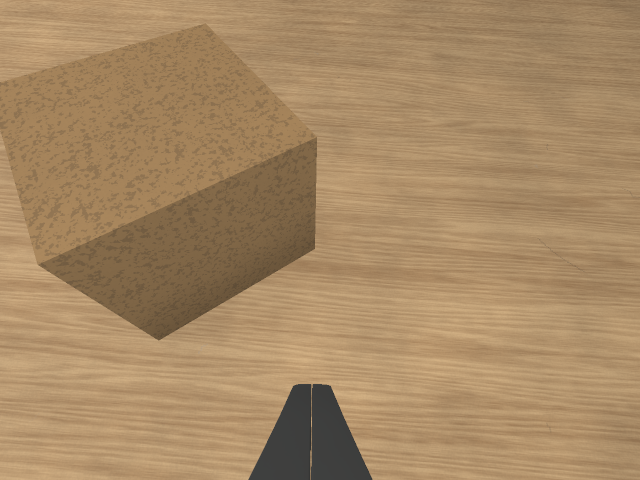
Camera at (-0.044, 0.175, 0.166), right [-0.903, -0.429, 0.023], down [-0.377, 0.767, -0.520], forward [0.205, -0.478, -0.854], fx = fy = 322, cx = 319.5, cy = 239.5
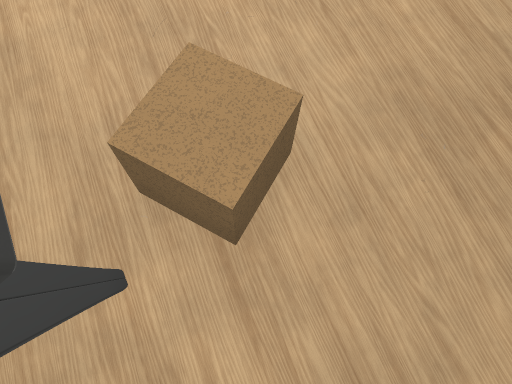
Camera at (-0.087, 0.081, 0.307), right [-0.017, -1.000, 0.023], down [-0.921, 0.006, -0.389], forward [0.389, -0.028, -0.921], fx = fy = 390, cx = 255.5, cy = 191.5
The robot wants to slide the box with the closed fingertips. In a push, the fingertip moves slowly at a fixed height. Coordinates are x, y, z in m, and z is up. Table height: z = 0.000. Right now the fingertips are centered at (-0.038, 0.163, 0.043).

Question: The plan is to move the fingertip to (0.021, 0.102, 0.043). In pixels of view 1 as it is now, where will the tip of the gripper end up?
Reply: (256, 204)

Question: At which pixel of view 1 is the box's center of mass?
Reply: (182, 182)

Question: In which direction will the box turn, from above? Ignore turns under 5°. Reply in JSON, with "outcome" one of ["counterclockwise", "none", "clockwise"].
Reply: {"outcome": "counterclockwise"}
